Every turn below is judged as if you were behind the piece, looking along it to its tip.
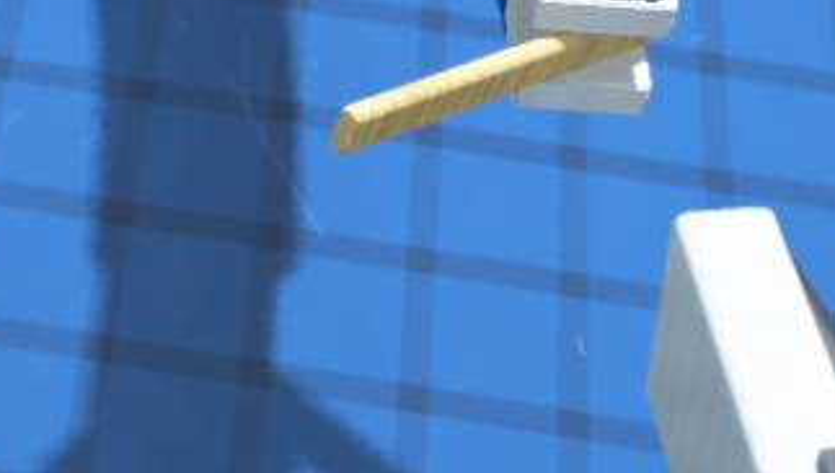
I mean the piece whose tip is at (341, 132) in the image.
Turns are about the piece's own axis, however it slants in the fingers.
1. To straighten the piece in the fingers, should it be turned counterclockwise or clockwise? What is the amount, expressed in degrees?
Clockwise, 8.1°
